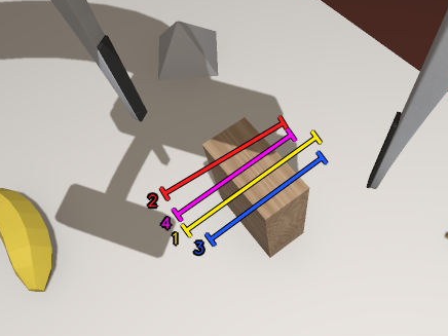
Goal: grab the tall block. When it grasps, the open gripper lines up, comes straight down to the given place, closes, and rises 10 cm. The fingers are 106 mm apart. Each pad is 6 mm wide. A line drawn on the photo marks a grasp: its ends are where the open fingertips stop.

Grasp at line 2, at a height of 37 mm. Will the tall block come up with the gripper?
No.
